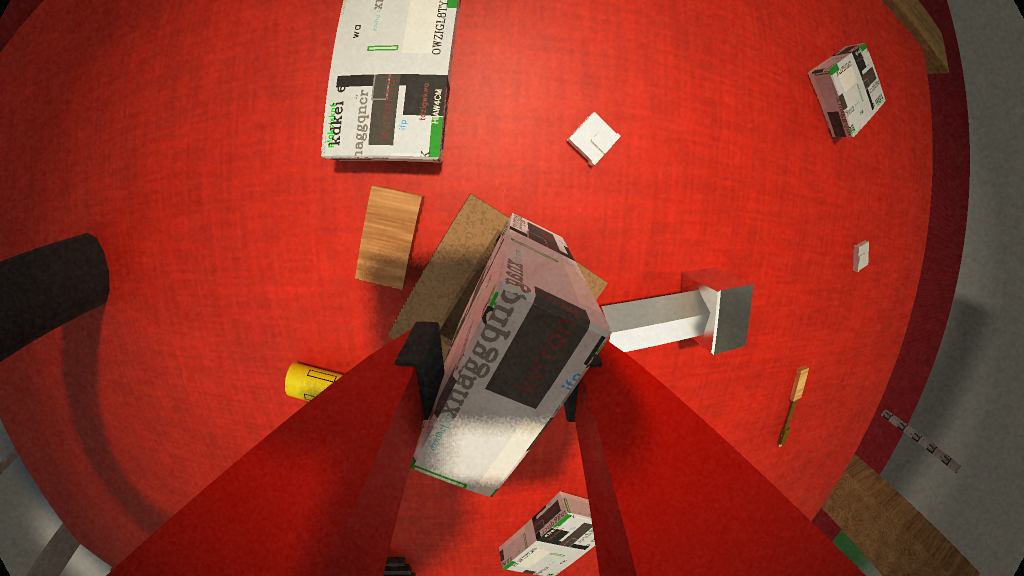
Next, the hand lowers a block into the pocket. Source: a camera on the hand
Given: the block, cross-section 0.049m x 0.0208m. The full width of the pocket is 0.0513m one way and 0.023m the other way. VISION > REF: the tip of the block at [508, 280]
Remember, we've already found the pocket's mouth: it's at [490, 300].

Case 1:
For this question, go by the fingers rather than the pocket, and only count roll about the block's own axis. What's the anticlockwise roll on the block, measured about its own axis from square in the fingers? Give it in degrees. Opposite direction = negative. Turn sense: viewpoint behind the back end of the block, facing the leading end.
-26
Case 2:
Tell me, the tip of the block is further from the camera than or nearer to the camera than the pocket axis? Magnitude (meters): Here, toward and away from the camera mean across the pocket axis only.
0.0098 m nearer
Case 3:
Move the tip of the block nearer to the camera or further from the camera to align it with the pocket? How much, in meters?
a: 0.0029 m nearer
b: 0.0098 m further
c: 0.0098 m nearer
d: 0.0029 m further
b
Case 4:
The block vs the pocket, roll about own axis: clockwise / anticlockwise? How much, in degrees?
7° anticlockwise
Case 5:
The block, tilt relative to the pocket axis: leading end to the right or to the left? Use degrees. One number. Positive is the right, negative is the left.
+9
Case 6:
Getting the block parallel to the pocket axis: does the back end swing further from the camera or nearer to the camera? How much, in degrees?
1° nearer
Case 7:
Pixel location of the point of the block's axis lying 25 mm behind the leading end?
[506, 305]
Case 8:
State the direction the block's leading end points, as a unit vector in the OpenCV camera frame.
[0.02, -0.34, 0.94]
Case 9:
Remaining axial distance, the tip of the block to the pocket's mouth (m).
0.0122 m
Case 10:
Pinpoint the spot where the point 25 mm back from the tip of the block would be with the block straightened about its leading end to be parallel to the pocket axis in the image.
[517, 301]
